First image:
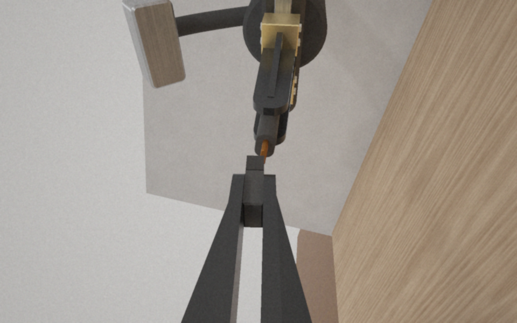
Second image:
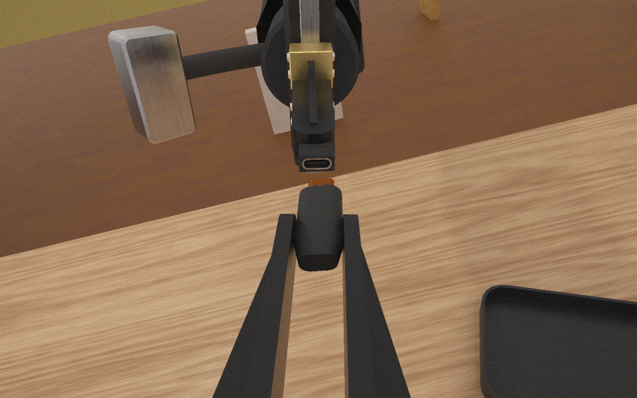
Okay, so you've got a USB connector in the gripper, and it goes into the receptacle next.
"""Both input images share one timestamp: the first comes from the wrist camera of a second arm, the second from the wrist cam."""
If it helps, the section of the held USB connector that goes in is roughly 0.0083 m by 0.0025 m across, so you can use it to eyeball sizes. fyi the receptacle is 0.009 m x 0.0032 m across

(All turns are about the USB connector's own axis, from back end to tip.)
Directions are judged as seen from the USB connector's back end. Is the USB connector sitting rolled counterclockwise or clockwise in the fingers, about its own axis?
Counterclockwise
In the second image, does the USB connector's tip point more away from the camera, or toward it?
Away
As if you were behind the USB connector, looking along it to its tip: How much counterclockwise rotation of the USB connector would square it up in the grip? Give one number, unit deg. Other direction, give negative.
-7
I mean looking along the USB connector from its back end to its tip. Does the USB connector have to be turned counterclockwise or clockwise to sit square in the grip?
Clockwise
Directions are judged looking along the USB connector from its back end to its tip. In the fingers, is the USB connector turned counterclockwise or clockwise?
Counterclockwise
